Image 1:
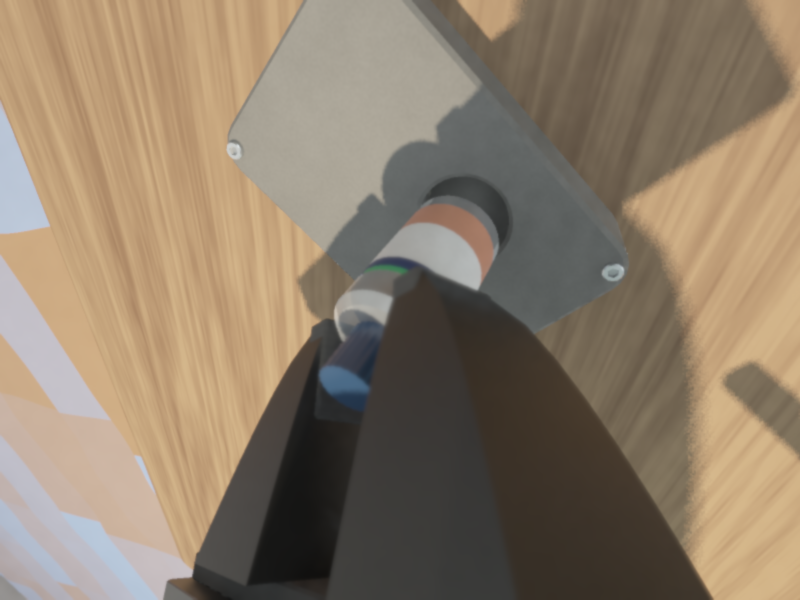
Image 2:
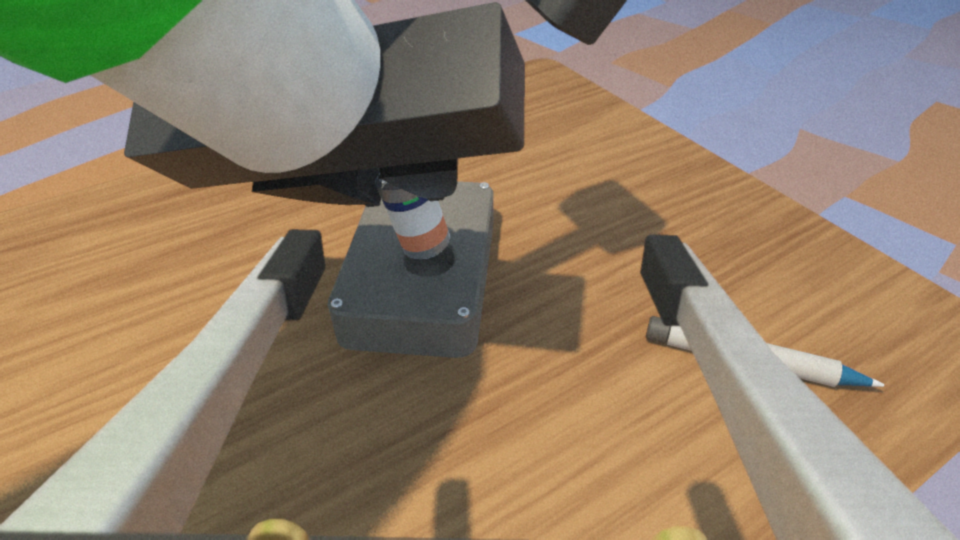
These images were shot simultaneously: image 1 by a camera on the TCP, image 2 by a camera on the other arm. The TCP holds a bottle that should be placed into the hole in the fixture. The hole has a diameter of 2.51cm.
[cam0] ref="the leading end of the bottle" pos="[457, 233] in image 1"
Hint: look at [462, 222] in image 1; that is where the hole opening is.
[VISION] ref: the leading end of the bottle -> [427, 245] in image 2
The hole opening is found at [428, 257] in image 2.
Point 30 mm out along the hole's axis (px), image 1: [437, 272]
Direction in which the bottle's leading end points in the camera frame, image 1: [0.45, -0.60, 0.66]
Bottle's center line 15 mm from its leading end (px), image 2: [418, 221]
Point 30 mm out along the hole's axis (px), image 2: [424, 207]
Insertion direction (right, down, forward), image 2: [0.01, 0.73, 0.68]
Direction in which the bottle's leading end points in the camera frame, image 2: [0.24, 0.73, 0.64]
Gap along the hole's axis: 7.3 mm
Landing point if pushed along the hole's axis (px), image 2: [428, 257]
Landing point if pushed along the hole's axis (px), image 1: [462, 223]

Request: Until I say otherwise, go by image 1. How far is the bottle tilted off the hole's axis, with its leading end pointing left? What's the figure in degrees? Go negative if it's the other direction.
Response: -5.8

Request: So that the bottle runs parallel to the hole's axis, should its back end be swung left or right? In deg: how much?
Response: 5.8° right

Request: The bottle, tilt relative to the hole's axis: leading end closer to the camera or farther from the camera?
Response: Closer

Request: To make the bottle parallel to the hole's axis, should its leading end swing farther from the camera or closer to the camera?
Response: Farther
